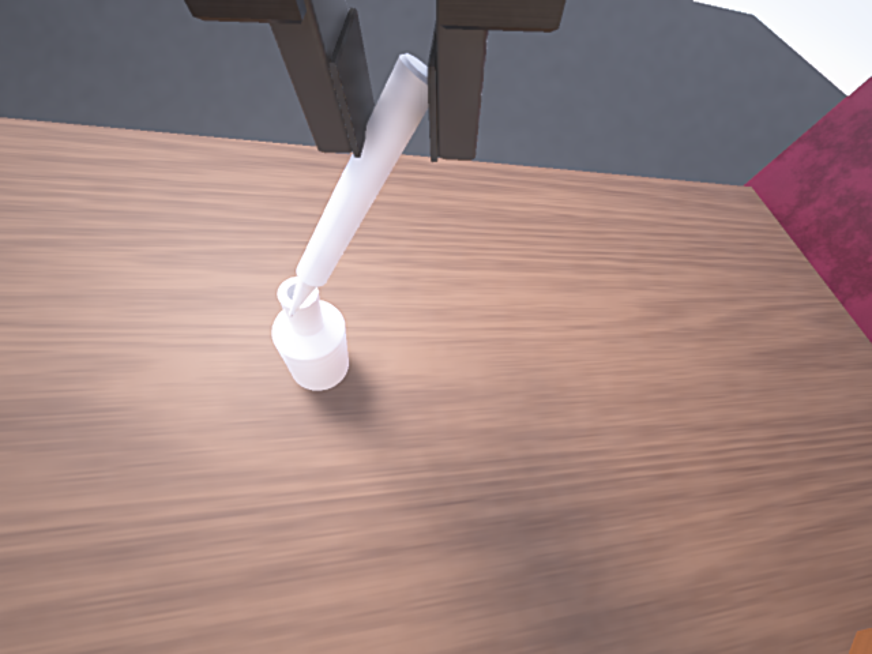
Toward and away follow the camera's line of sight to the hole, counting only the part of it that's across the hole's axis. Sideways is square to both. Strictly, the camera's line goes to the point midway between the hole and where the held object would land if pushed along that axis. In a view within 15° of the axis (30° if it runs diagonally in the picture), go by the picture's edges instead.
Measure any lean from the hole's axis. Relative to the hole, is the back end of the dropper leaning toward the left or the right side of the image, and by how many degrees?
Toward the right side, 27 degrees
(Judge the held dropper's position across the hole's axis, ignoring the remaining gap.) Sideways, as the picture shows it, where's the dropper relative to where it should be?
Too far left
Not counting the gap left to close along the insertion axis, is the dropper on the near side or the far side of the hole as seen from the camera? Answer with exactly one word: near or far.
near
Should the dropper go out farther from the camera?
Yes
